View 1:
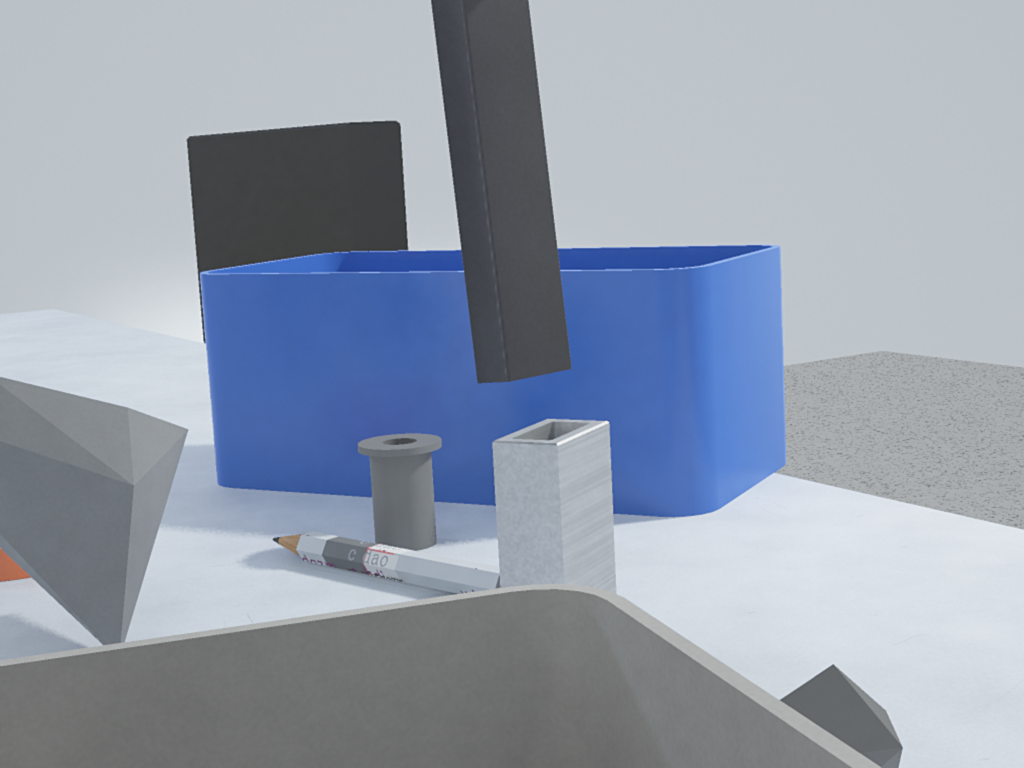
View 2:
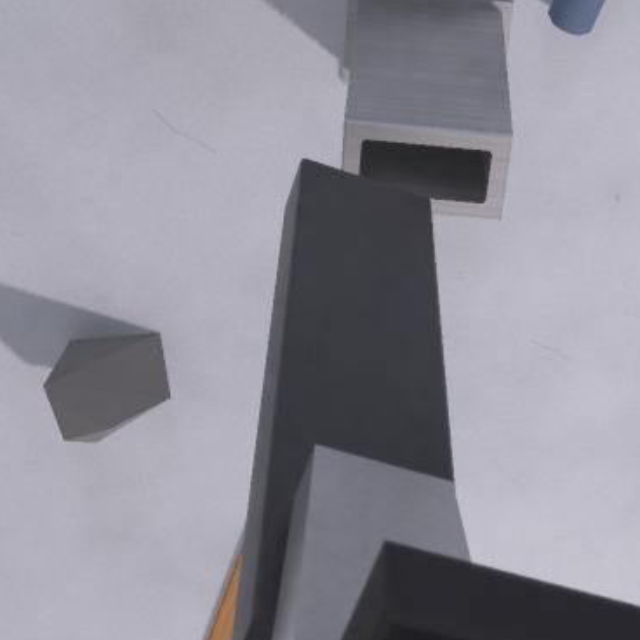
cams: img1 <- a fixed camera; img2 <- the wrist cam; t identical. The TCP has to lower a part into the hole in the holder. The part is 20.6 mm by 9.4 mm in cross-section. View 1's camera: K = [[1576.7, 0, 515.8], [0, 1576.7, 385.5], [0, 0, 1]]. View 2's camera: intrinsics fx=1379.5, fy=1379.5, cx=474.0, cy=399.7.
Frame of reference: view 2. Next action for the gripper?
Tilt the part's back end 2° left and 5° away from the camera, pivoting on its tip. Twist it 15° counterclockwise, as seen from its back end. Move the part 10.1 mm right and 1.0 mm away from the camera. Then slide it straight in.
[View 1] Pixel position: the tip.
(525, 376)
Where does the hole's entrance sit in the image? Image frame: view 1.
(552, 430)
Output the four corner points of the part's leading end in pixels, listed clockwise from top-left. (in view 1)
(475, 383), (540, 370), (573, 368), (508, 381)
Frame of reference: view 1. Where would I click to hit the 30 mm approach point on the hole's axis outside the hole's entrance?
(545, 293)
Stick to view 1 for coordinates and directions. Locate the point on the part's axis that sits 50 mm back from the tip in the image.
(496, 139)
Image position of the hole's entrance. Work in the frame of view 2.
(424, 172)
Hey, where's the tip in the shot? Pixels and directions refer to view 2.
(357, 205)
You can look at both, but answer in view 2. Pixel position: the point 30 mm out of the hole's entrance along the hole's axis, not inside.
(422, 273)
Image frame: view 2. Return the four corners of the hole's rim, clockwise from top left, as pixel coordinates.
(361, 138), (492, 151), (485, 204), (357, 192)
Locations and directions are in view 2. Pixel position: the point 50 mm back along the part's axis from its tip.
(354, 380)
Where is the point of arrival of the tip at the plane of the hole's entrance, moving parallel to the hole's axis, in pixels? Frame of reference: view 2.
(361, 162)
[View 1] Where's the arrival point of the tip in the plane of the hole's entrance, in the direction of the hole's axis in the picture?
(528, 439)
